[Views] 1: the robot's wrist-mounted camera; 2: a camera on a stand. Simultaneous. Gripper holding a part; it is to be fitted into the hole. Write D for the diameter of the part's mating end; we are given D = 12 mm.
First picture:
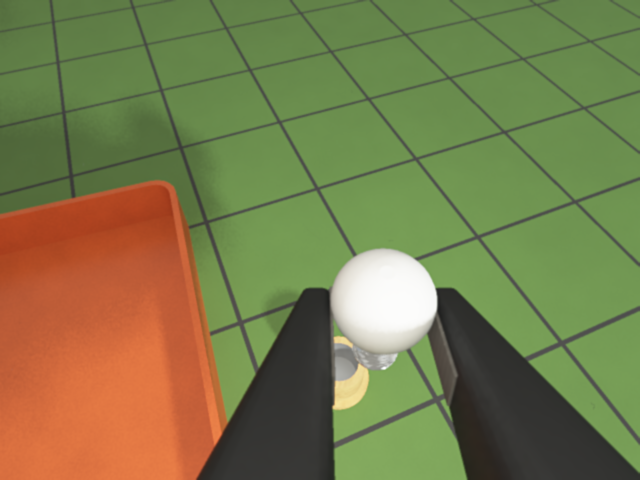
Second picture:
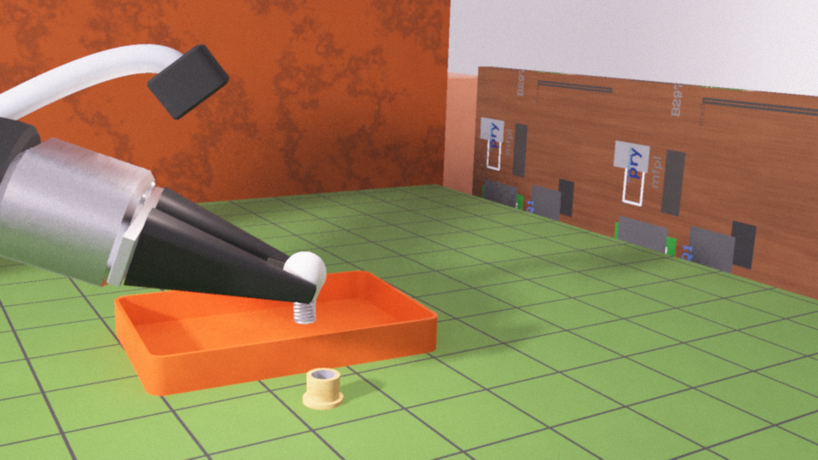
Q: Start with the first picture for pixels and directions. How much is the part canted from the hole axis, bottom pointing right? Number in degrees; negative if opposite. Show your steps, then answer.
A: Bottom at [374, 349]
30 mm back along its center line: [384, 291]
If it were straight, that would be at [388, 290]
The difference has a component of 3.9 px left
At about 4.84 px/mm, that's 3.9 / 4.84 = 0.8 mm
Its rear end leans asin(0.8 / 30) = 2° that way, so its bottom points right
Final answer: 2

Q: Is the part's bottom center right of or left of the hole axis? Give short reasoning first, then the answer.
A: Bottom at [374, 349], hole at [338, 361]
Gap along the axis ≈ 34.1 mm
Pushed straight in, it lands at [364, 393]
Its miss has a component of 30.1 px right
Scale that way ≈ 3.06 px/mm
Offset = 30.1 / 3.06 = 9.8 mm
Final answer: right

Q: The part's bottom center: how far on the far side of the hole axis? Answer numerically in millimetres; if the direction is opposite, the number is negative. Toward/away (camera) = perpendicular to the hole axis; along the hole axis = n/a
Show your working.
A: The first picture: bottom at [374, 349], hole at [338, 361]
The second picture: bottom at [304, 320], hole at [323, 374]
Let g be the gap along the axis, d the offset away from the first picture's camera, and s the offset to the right in the first picture
s ≈ 9.9 mm
In the first picture it looks 3.9 mm out along the axis: 0.38 g + 0.92 d - 0.08 s = 3.9
In the second picture it looks 28.1 mm out along the axis: 0.92 g - 0.05 d - 0.39 s = 28.1
Solving: g = 34.2 mm, d = -9.0 mm
Final answer: -9.0

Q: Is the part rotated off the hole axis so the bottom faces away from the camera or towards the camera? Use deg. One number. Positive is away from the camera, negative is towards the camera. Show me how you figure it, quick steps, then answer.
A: If it were straight, the part would be seen about 24° from end-on
It's seen about 24° from end-on
Its rear end leans 24 - 24 = 0°
Final answer: 0
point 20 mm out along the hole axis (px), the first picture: [341, 335]
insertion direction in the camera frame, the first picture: [0.00, 0.60, 0.80]
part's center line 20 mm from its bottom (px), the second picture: [304, 284]
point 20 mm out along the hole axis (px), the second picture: [323, 340]
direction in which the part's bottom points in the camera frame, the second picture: [-0.03, 0.98, 0.20]
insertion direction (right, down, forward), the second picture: [-0.03, 0.97, 0.23]
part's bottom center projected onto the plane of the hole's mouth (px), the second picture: [304, 381]

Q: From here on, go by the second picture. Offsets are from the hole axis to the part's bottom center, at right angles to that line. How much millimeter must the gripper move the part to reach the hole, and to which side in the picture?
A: 10.2 mm to the right

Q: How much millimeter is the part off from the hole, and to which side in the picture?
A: 10.2 mm to the left
